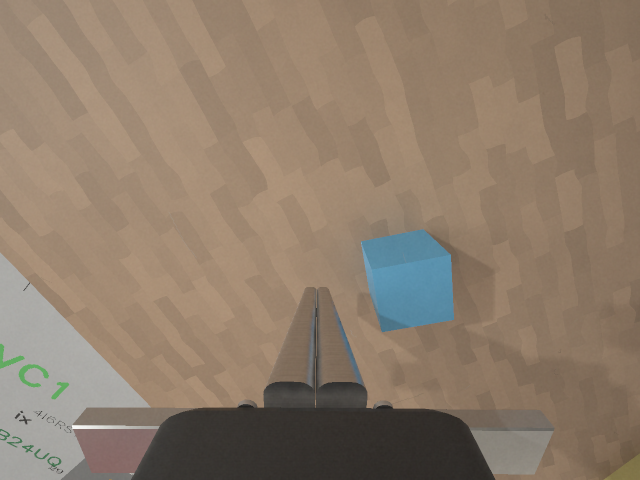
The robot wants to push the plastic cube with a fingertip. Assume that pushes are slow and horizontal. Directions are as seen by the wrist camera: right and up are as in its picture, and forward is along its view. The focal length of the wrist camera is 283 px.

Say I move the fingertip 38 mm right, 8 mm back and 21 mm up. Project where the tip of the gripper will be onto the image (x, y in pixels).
(396, 259)

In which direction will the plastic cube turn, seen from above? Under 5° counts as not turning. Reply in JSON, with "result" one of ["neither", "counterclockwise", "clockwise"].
{"result": "clockwise"}
